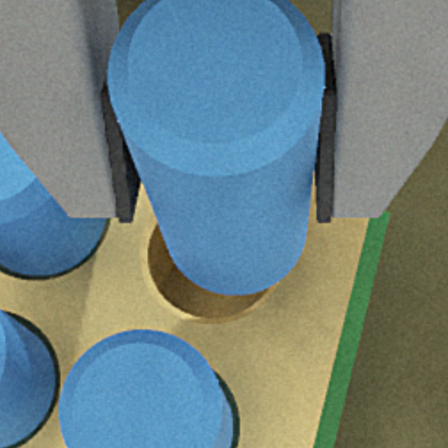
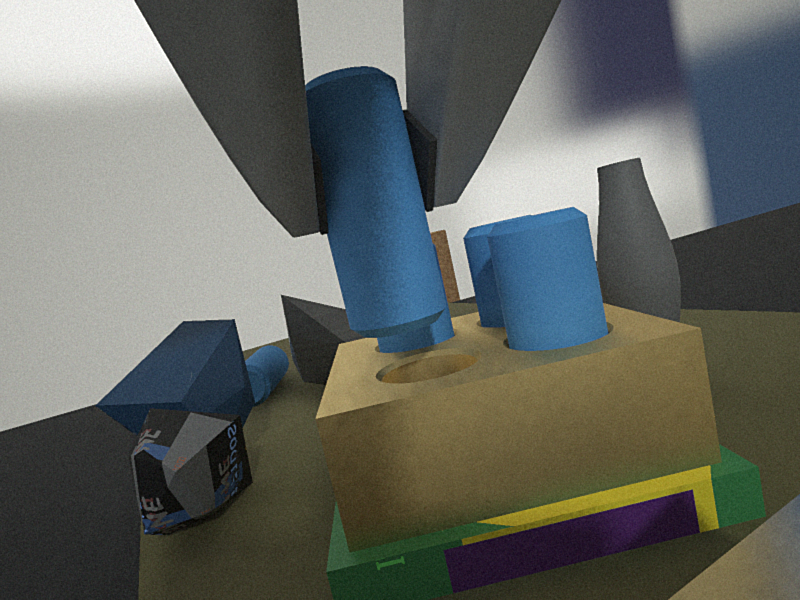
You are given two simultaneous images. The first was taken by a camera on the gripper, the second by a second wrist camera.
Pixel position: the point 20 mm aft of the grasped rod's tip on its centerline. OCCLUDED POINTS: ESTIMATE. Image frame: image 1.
(229, 174)
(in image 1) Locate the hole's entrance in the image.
(212, 252)
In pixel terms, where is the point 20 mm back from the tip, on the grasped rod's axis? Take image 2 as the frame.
(375, 221)
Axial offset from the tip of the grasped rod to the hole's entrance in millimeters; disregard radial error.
8.6 mm
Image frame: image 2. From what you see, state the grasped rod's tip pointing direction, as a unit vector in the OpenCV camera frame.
[0.23, 0.97, 0.12]
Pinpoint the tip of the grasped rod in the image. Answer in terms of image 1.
(236, 231)
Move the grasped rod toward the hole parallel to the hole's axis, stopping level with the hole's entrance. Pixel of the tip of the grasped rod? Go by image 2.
(410, 370)
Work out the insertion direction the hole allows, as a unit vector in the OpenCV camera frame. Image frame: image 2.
[0.22, 0.97, 0.12]
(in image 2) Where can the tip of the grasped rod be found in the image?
(400, 326)
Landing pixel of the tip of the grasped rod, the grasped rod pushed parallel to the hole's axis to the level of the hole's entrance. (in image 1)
(239, 250)
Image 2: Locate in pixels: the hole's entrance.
(428, 364)
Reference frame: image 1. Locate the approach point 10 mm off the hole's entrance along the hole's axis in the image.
(206, 230)
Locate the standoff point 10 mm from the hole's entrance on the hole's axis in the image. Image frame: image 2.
(416, 314)
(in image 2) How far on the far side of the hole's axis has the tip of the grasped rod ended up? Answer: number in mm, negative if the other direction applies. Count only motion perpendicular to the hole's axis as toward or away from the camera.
-1.4
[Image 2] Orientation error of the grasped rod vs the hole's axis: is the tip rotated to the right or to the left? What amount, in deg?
0°
